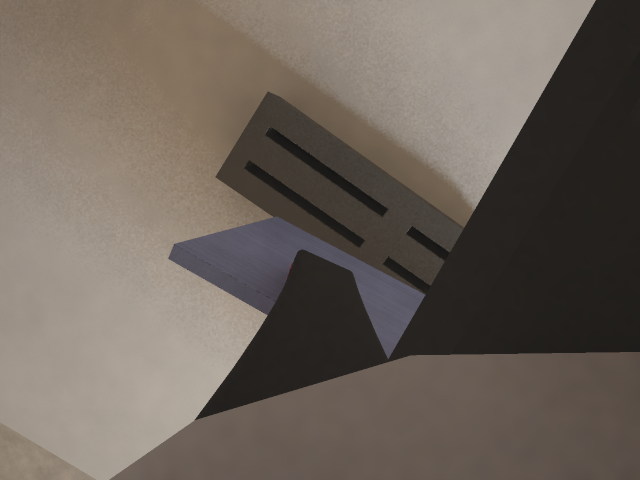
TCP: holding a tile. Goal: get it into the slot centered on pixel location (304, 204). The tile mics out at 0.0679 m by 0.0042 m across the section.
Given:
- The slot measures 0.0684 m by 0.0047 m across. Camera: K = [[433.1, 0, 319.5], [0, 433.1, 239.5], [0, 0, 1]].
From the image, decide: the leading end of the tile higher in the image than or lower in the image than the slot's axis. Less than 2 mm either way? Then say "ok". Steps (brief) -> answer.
Leading end at [347, 259], slot at [304, 204]
Gap along the axis ≈ 39.7 mm
Pushed straight in, it lands at [348, 236]
Its miss has a component of 30.7 px toward the bottom of the picture
Scale that way ≈ 2.0 px/mm
Offset = 30.7 / 2.0 = 15.4 mm
=> lower
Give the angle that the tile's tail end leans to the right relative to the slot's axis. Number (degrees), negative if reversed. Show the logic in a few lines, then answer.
Leading end at [347, 259]
10 mm back along its center line: [342, 263]
If it were straight, that would be at [346, 266]
The difference has a component of 4.1 px to the left
At about 2.62 px/mm, that's 4.1 / 2.62 = 1.6 mm
Its tail end leans asin(1.6 / 10) = 9° that way, so its leading end points to the right
=> -9
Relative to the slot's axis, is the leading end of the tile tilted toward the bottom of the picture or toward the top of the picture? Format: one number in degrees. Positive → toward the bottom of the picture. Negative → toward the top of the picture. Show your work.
Leading end at [347, 259]
10 mm back along its center line: [342, 263]
If it were straight, that would be at [346, 266]
The difference has a component of 2.5 px toward the top of the picture
At about 2.5 px/mm, that's 2.5 / 2.5 = 1.0 mm
Its tail end leans asin(1.0 / 10) = 6° that way, so its leading end points toward the bottom of the picture
=> 6
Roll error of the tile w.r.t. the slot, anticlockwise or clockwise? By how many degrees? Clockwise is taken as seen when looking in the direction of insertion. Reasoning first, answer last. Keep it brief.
Across its leading end, its midline runs from [275, 220] to [423, 299]
Matched to the slot, that would run from [281, 209] to [415, 311]
So it's rolled about 10° anticlockwise
=> anticlockwise, 10°
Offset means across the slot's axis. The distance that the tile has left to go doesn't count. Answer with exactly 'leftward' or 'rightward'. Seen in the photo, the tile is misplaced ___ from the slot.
rightward
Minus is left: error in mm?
21.6 mm
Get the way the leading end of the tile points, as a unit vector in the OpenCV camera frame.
[0.23, -0.14, 0.96]
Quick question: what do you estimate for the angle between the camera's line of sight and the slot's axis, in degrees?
11°
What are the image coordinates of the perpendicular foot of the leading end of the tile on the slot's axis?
[293, 221]
